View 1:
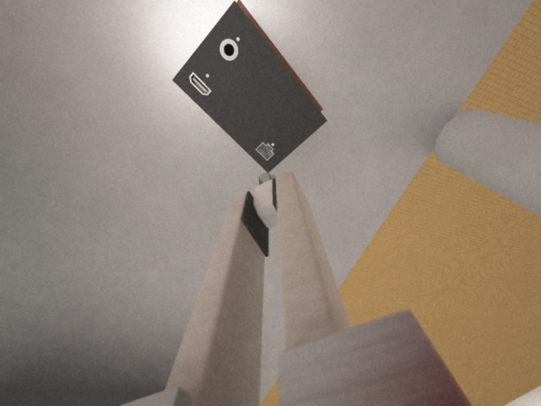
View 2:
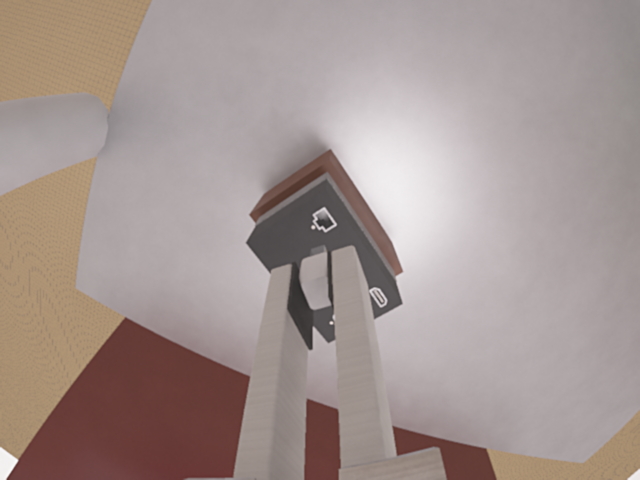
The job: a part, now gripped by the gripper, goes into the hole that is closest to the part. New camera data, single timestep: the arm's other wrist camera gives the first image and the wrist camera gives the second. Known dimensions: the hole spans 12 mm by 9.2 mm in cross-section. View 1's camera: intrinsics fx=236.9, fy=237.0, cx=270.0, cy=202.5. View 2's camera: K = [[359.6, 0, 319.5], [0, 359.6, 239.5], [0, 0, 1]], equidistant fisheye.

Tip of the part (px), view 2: [321, 257]
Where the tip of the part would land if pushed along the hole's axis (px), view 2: [324, 219]
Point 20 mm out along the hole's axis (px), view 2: [323, 231]

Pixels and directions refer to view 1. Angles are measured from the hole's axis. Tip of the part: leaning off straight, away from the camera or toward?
Toward
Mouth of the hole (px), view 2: [324, 219]

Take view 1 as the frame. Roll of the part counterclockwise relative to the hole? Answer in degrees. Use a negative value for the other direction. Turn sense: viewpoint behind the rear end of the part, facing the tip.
-15

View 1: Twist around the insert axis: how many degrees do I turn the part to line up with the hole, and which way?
15°, counterclockwise
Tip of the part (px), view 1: [268, 181]

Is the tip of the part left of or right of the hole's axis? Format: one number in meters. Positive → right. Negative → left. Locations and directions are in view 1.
0.000
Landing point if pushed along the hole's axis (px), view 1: [265, 151]
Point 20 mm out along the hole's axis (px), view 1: [265, 160]
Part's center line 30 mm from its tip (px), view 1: [271, 209]
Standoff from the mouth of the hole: 0.055 m
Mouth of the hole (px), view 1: [265, 151]

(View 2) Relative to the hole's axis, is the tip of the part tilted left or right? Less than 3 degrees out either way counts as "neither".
neither
